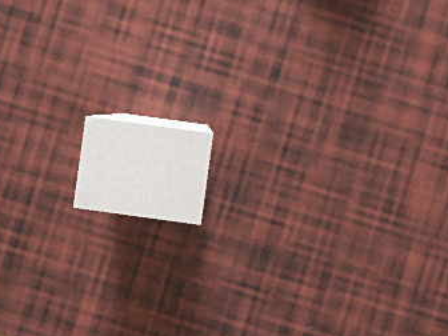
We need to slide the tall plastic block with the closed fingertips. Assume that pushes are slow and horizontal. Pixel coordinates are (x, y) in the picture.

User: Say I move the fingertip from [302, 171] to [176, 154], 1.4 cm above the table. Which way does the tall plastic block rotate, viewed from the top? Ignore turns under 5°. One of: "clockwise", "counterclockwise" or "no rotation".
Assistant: no rotation
